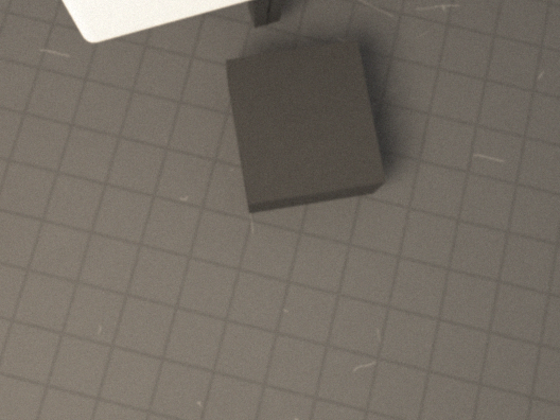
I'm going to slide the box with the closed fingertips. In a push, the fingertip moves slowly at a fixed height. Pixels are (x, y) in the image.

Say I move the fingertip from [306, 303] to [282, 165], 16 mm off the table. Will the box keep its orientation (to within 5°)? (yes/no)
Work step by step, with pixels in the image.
In the image, it goes mostly up.
The center of mass is at [301, 128].
The push's line passes left of the center of mass.
Pushing up, left of the center of mass, turns it clockwise.
Answer: no
